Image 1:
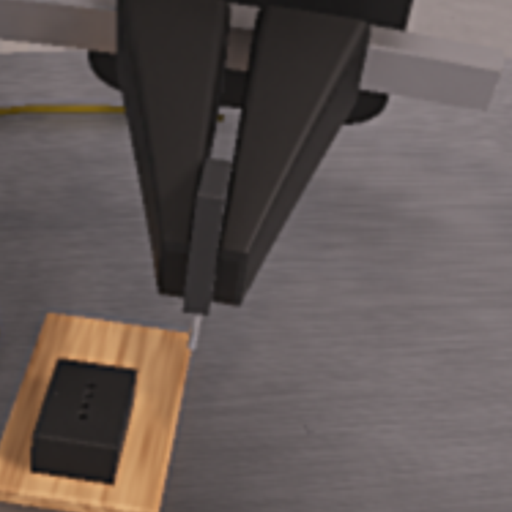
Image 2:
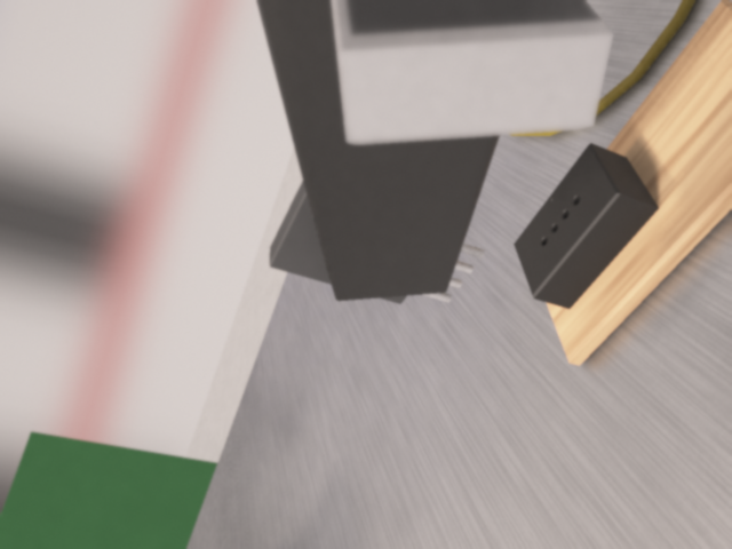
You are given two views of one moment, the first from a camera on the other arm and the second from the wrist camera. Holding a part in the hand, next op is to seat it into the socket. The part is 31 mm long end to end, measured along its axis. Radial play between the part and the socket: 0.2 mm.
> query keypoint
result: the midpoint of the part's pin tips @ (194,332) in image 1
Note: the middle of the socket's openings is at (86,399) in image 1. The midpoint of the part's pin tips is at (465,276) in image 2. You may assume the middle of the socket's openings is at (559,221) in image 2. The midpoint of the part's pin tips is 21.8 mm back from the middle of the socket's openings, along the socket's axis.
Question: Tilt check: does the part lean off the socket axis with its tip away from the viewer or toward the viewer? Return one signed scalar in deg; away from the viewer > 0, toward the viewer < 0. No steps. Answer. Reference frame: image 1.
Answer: -1
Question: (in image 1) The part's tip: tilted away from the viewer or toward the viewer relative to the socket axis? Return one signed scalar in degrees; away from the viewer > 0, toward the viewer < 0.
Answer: -1
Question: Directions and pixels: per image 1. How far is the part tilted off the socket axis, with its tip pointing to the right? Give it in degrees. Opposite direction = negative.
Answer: 0
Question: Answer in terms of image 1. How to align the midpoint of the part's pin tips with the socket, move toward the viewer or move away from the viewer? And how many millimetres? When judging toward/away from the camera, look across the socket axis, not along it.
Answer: Away, 6.3 mm
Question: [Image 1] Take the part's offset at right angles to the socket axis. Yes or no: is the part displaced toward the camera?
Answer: Yes
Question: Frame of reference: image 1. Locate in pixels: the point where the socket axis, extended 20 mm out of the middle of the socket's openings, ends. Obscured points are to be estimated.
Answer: (93,311)
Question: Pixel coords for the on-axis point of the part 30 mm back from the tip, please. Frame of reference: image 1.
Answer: (214,180)
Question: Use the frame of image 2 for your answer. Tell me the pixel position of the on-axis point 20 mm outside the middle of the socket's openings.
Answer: (468,189)
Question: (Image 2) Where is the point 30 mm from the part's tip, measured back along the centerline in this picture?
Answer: (291,222)
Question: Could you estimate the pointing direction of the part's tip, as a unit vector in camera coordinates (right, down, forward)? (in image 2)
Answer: [0.90, 0.27, 0.34]
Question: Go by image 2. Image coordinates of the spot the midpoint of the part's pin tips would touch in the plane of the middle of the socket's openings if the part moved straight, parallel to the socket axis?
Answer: (574,309)
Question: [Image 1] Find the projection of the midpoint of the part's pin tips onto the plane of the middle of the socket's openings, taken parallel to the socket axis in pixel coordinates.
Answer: (181,429)
